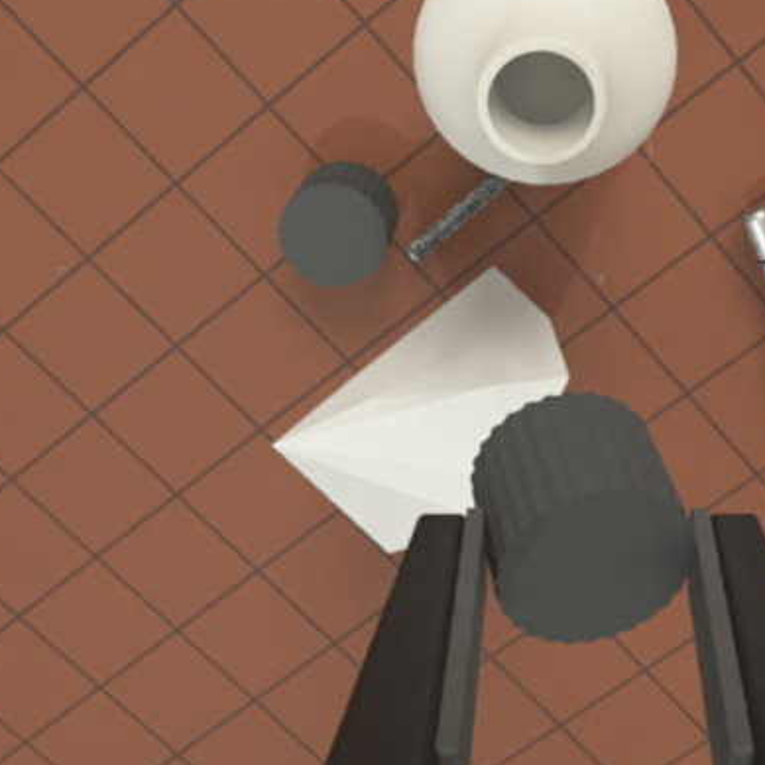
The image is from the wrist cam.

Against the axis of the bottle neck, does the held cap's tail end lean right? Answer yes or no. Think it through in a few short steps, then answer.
Leading end at (562, 467)
10 mm back along its center line: (585, 534)
If it were straight, that would be at (562, 522)
The difference has a component of 24.2 px right
At about 10.17 px/mm, that's 24.2 / 10.17 = 2.4 mm
Its tail end leans asin(2.4 / 10) = 14° that way, so its leading end points left
Answer: Yes
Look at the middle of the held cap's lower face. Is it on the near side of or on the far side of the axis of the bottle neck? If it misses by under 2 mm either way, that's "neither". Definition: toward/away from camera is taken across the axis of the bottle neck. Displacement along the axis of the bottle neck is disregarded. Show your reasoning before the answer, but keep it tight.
Leading end at (562, 467), bottle neck at (541, 103)
Gap along the axis ≈ 9.5 mm
Pushed straight on, it lands at (562, 422)
Its miss has a component of 316.8 px to the far side
Scale that way ≈ 8.5 px/mm
Offset = 316.8 / 8.5 = 37.3 mm
Answer: Far side
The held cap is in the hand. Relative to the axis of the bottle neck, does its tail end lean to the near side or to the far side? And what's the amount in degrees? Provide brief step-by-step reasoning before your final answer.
Leading end at (562, 467)
10 mm back along its center line: (585, 534)
If it were straight, that would be at (562, 522)
The difference has a component of 13.9 px to the far side
At about 8.74 px/mm, that's 13.9 / 8.74 = 1.6 mm
Its tail end leans asin(1.6 / 10) = 9° that way, so its leading end points to the near side
Answer: Far side, 9 degrees
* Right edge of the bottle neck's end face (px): (607, 105)
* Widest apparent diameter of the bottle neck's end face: 132 px
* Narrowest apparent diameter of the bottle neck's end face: 128 px
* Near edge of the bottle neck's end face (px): (542, 38)
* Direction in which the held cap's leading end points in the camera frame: [-0.23, -0.45, 0.86]
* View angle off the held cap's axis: 43 degrees
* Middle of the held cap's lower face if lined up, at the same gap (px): (539, 127)
